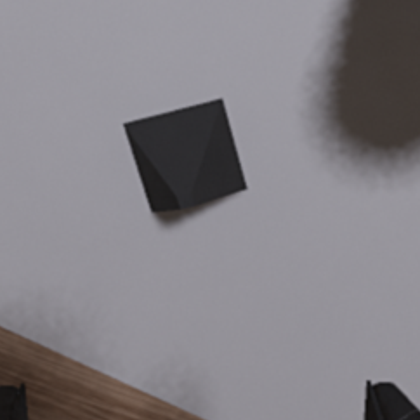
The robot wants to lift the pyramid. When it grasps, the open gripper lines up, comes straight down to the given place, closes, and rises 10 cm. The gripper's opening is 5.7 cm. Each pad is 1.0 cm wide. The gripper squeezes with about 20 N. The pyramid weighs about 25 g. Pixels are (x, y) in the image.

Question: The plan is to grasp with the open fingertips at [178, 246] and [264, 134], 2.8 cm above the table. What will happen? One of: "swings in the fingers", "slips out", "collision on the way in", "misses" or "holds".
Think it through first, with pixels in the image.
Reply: Way in: clear.
The fingers overlap it by 0.7 cm from their tips.
They meet a corner or a slope.
That's too steep for friction to hold.
Answer: slips out
